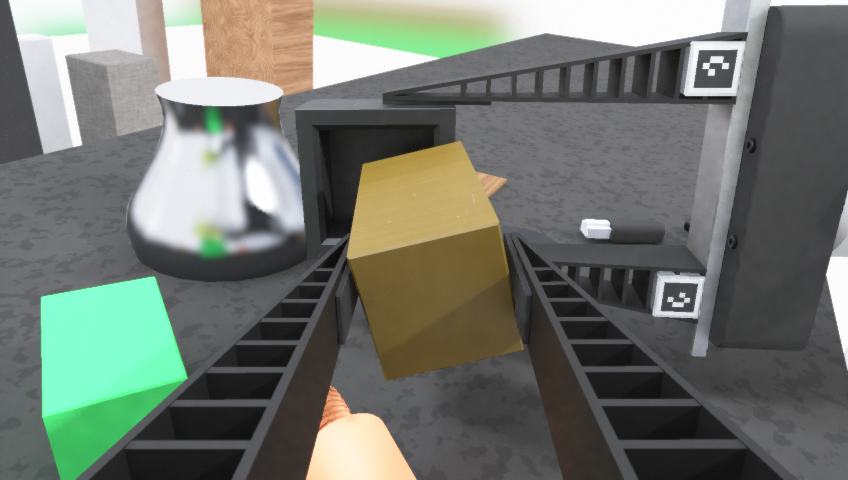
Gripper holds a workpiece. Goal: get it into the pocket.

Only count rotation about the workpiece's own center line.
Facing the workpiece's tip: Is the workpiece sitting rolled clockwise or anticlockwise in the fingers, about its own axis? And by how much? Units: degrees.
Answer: clockwise, 12 degrees
